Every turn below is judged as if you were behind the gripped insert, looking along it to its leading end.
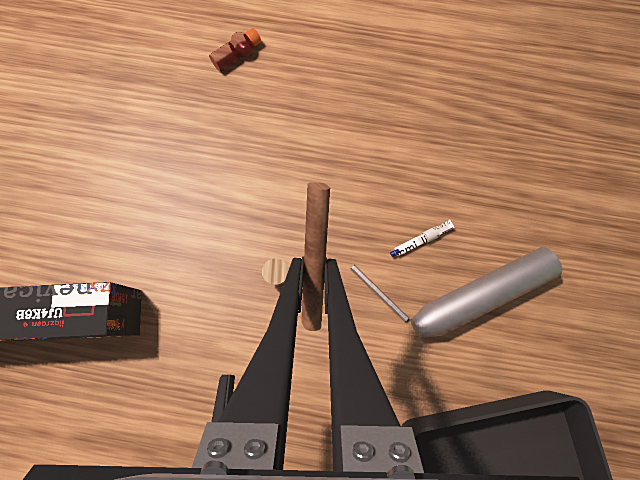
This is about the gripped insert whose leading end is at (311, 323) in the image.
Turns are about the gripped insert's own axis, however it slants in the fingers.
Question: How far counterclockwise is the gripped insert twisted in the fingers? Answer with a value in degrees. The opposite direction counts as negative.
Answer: 16
